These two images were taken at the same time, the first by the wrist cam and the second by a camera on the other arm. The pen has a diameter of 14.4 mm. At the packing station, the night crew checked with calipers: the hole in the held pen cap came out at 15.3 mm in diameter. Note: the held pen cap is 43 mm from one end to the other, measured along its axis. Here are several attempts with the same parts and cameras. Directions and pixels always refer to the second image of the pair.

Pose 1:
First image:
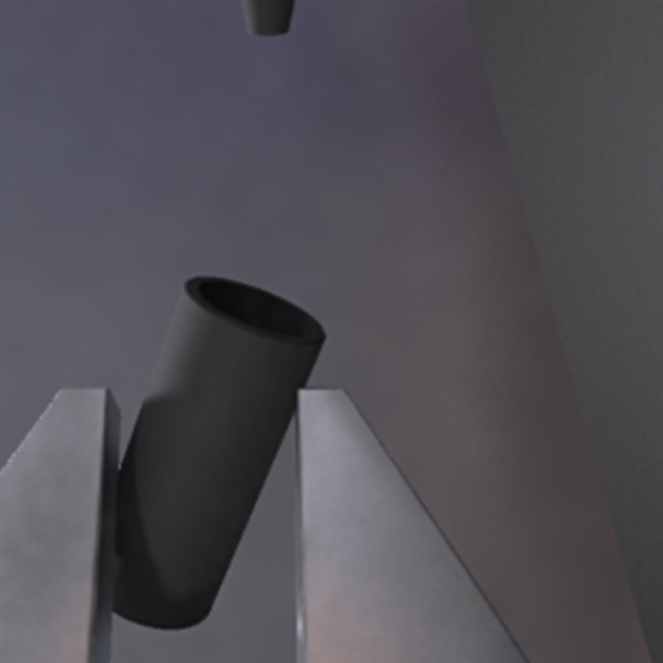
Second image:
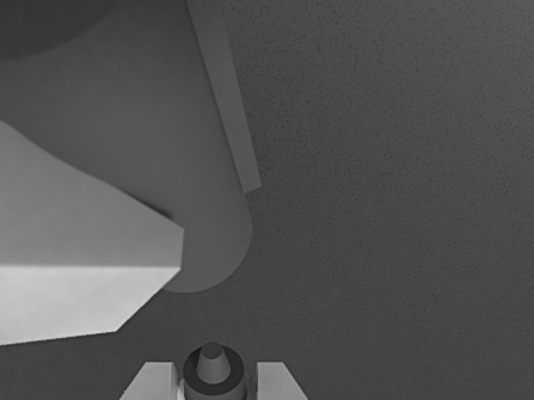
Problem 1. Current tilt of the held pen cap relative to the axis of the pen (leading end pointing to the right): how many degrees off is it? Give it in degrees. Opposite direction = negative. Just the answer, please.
11.6
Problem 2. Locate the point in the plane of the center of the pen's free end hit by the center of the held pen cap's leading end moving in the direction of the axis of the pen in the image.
(203, 355)
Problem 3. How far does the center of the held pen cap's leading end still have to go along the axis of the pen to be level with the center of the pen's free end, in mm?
32 mm

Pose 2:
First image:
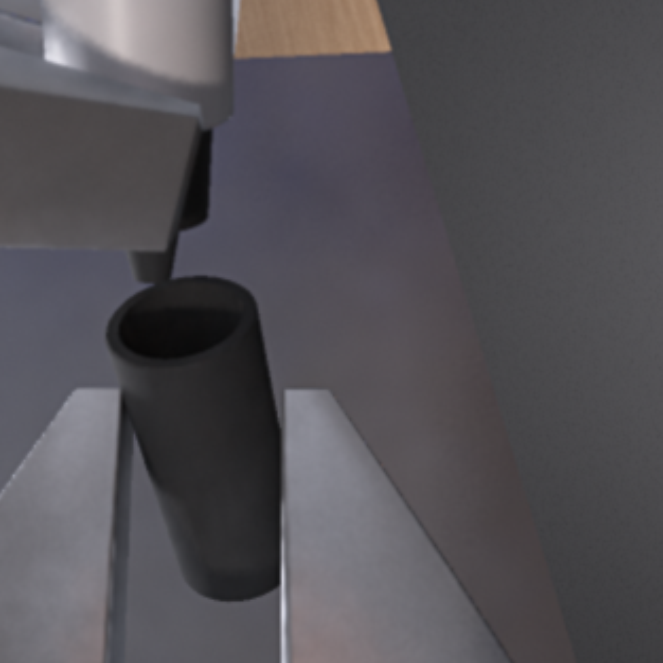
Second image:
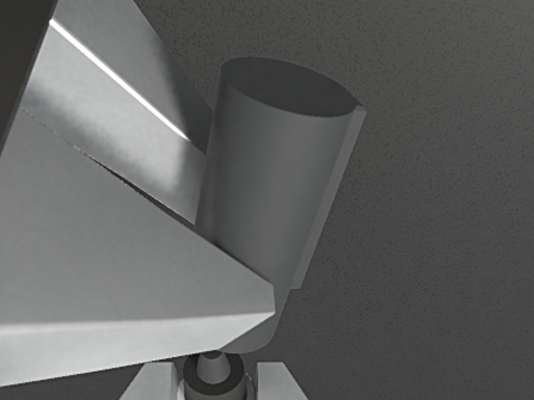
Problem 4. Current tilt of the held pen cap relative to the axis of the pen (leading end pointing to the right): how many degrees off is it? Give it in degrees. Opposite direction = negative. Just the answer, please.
-12.8
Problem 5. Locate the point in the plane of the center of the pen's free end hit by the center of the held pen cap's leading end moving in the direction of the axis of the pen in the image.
(228, 339)
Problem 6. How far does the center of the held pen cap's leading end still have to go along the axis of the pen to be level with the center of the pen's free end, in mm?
7 mm

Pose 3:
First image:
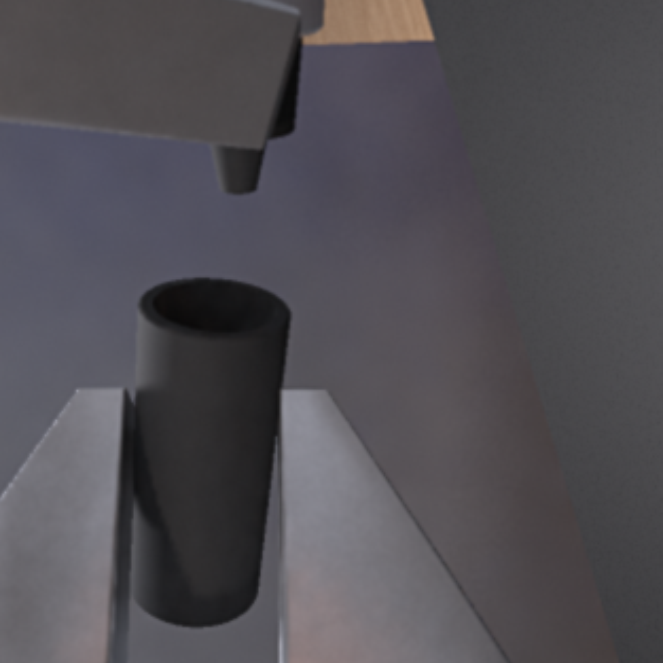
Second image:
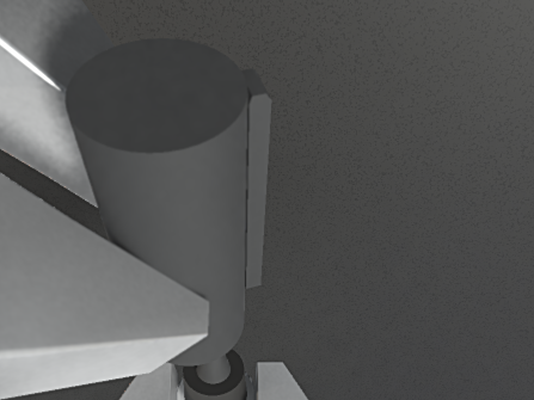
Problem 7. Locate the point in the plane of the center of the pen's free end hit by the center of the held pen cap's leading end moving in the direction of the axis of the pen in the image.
(196, 362)
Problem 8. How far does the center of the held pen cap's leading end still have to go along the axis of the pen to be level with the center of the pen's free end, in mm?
14 mm

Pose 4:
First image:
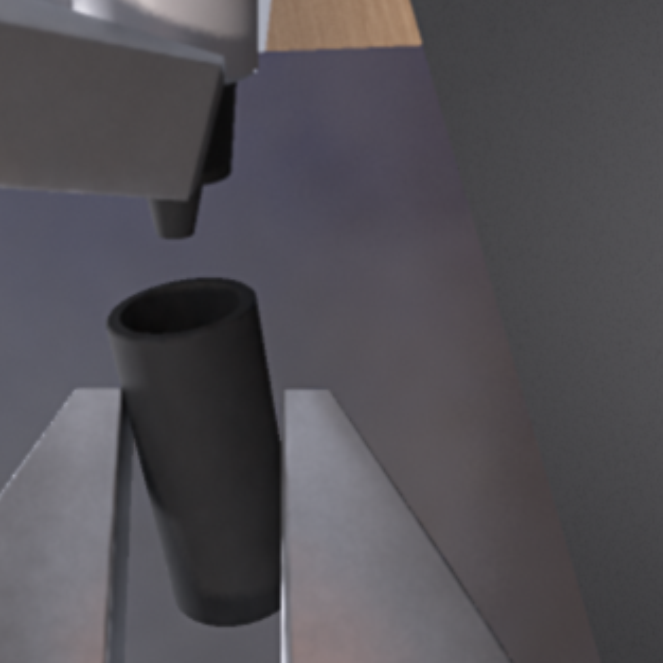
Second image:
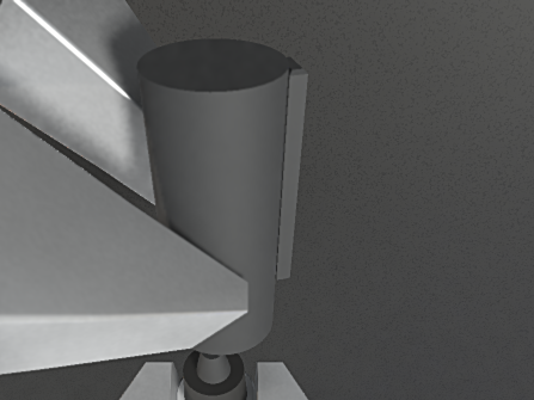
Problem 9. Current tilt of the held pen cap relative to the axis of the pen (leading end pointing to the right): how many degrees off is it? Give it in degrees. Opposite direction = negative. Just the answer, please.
-0.9
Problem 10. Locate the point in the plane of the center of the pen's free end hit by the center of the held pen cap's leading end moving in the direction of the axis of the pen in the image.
(223, 350)
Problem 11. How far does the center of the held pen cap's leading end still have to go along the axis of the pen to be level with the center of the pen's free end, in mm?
10 mm

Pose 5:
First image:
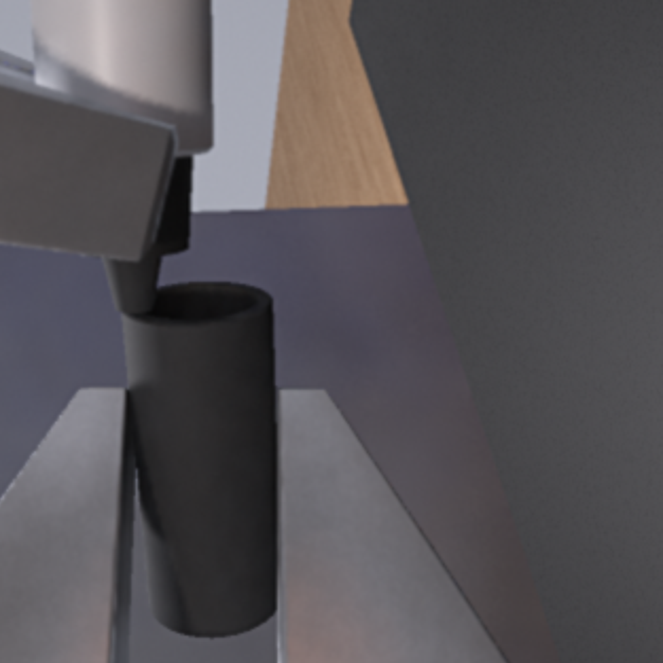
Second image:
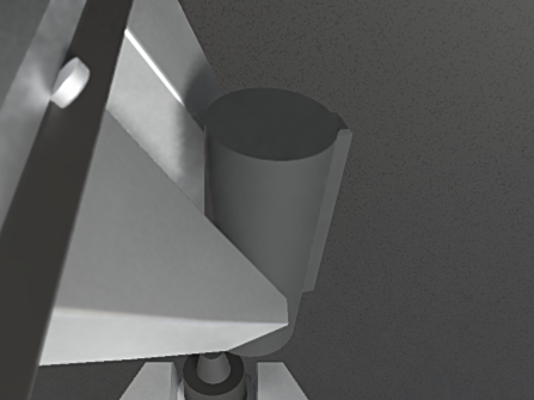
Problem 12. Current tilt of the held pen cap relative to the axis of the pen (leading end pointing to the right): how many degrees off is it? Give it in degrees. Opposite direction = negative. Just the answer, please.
-3.7
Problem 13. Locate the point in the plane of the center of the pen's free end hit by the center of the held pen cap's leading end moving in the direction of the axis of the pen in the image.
(249, 323)
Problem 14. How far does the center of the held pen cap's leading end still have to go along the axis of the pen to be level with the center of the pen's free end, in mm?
1 mm

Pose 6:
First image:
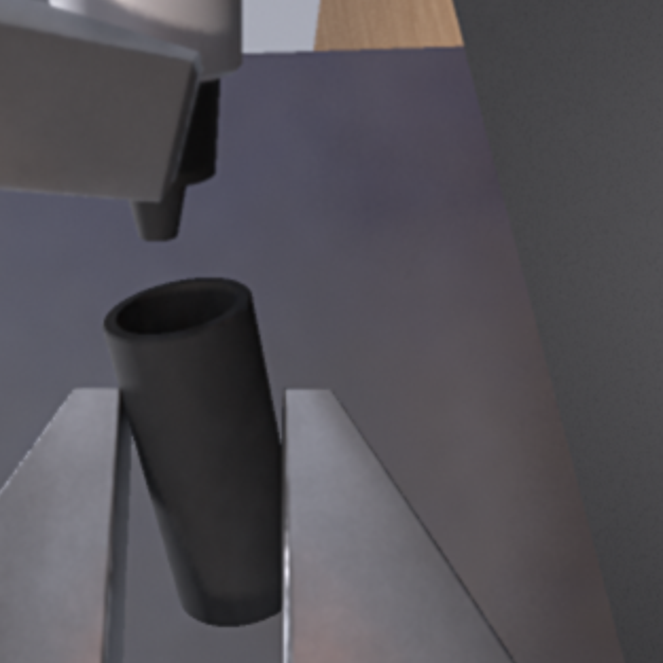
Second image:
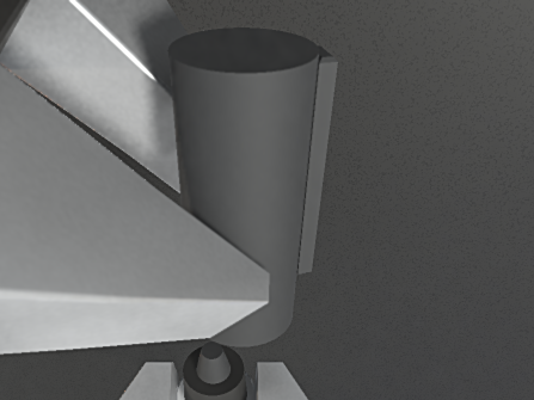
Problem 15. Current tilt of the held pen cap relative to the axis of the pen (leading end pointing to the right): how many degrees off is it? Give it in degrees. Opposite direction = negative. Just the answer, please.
-0.9
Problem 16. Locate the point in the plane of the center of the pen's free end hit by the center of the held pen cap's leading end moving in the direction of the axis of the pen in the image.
(241, 346)
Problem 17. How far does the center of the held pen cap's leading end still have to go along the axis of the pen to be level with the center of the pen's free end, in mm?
11 mm
